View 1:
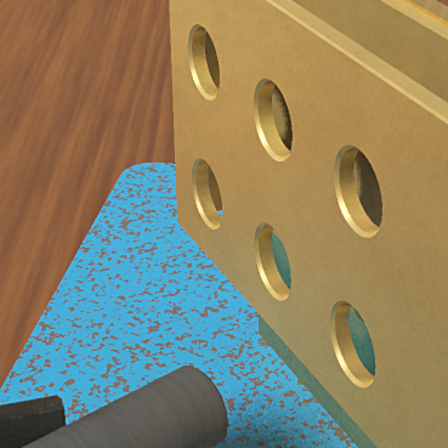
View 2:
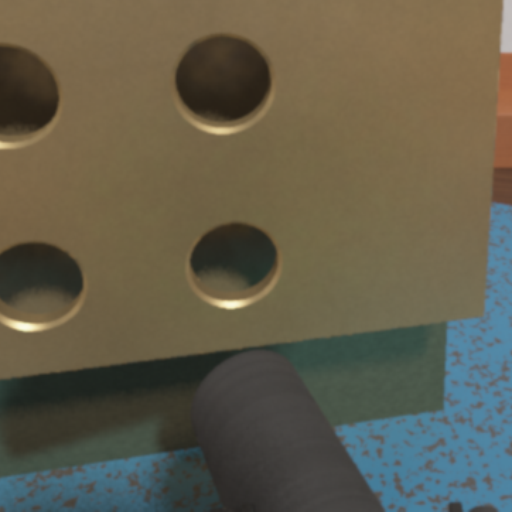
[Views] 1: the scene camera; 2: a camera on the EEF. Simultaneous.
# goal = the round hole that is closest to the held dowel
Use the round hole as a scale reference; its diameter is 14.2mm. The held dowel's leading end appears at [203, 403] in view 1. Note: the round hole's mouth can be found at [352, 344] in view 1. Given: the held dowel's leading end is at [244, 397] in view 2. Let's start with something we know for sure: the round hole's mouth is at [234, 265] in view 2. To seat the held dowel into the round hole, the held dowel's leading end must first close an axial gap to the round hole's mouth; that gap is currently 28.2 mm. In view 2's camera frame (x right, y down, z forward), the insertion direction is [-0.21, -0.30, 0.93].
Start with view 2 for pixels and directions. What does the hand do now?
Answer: Swing the held dowel's back end 14.3 degrees to the left, pivoting on its tip. Shift the held dowel 2.5 mm nearer to the camera. Then guide it straight in.
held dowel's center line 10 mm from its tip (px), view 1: [154, 429]
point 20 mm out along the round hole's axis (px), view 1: [248, 377]
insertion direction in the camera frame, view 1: [0.88, -0.20, 0.43]
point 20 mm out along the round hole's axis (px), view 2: [241, 340]
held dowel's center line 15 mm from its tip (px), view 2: [287, 482]
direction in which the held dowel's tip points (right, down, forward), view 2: [-0.44, -0.27, 0.86]
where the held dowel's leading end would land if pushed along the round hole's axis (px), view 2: [234, 279]
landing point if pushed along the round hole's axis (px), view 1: [351, 355]
